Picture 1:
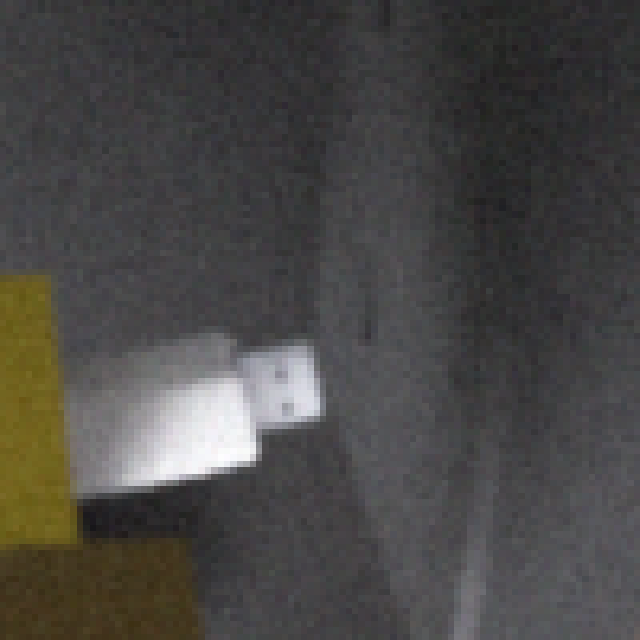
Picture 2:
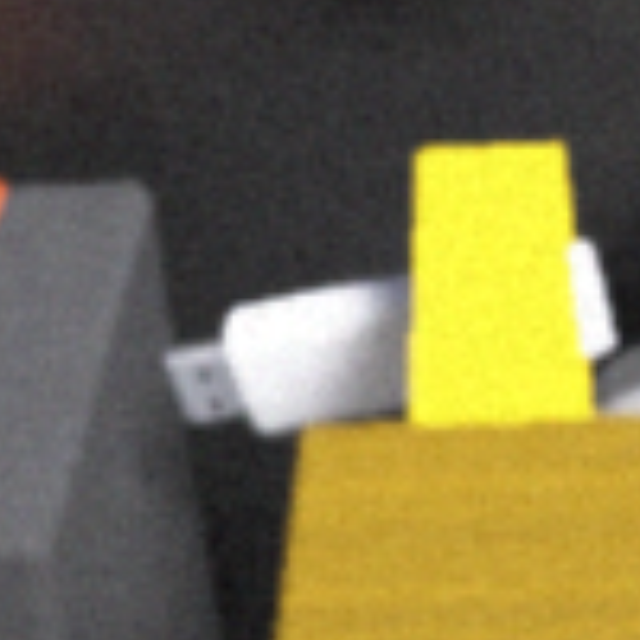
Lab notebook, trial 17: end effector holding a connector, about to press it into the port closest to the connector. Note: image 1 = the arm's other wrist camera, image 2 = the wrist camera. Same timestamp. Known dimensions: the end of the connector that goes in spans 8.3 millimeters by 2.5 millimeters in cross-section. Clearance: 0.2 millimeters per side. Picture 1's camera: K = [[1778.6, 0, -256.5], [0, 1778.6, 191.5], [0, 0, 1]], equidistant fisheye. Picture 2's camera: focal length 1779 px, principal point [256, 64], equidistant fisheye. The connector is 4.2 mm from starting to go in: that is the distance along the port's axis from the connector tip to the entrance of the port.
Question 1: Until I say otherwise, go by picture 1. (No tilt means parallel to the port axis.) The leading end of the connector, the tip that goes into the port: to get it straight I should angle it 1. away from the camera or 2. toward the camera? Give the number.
1
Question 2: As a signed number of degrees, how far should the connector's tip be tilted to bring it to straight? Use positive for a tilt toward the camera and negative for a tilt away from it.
-6°
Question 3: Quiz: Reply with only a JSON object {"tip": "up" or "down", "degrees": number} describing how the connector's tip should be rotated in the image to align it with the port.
{"tip": "down", "degrees": 10}
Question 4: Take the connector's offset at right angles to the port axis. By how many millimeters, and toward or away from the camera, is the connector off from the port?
6 mm away from the camera.
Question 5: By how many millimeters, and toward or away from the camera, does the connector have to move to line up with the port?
6 mm toward the camera.
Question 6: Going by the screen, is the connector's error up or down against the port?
The error is down on the screen.
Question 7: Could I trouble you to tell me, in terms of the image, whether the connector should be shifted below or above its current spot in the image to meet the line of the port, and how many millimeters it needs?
Above, 6 mm
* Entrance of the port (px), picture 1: [370, 301]
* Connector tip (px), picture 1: [316, 375]
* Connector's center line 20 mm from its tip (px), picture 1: [108, 425]
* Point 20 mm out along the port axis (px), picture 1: [151, 313]
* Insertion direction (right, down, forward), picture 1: [0.99, -0.05, -0.13]
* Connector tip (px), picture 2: [178, 388]
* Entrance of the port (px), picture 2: [146, 471]
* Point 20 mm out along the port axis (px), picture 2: [346, 467]
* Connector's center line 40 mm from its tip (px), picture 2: [582, 301]
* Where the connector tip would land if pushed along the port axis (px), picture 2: [137, 389]
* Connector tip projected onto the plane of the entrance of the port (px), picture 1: [359, 372]
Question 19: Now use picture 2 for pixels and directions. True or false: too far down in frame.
False
